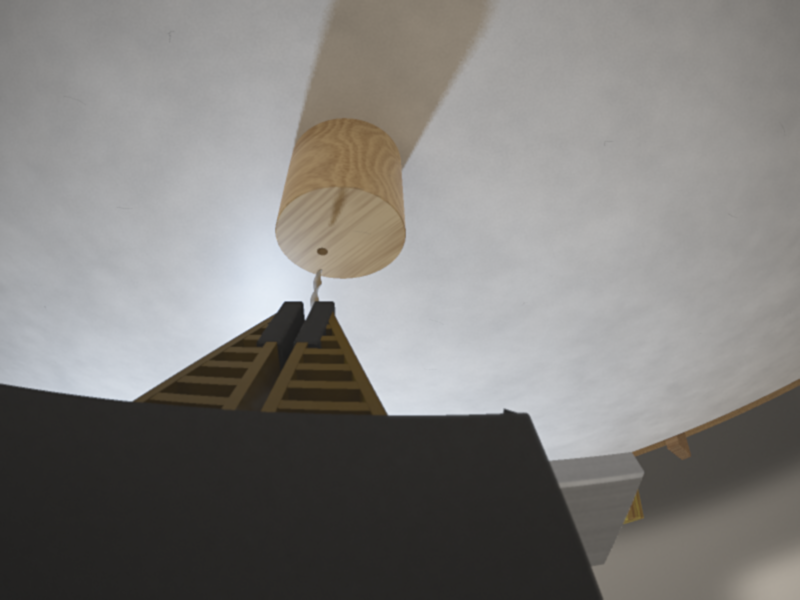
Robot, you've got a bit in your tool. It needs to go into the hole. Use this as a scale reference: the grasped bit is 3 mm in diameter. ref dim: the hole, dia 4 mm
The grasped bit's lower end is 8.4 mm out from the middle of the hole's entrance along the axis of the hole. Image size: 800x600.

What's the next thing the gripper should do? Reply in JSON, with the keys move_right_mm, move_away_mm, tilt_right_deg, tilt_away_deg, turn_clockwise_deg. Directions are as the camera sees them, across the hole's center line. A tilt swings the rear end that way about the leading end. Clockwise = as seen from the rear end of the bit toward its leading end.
{"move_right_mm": 0.3, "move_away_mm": -0.8, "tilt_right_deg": 3, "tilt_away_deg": 3, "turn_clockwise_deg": 0}
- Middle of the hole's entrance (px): (322, 251)
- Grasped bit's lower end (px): (319, 271)
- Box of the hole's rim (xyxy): [316, 247, 328, 255]
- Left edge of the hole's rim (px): (316, 251)
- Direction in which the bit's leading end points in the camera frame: [0.00, -0.77, 0.64]
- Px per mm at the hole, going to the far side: 2.0
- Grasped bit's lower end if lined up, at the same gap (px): (320, 270)
